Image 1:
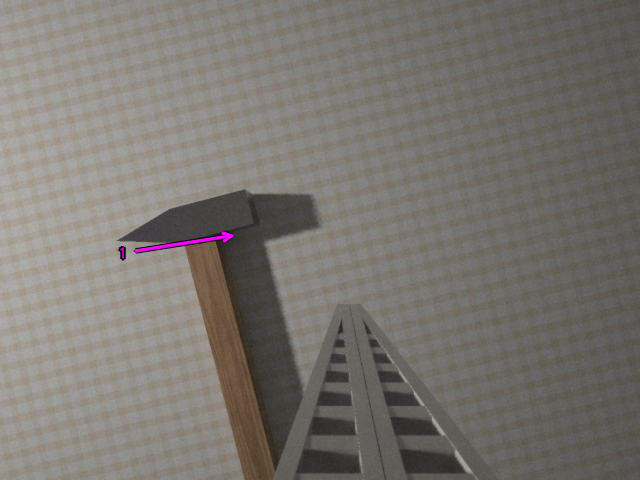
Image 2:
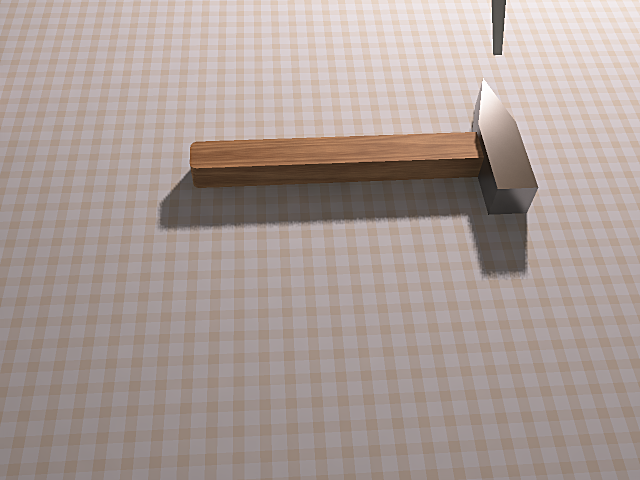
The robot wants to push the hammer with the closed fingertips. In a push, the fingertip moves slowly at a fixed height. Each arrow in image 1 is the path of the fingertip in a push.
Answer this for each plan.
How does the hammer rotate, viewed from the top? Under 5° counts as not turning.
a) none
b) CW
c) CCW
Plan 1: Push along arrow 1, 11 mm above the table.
c
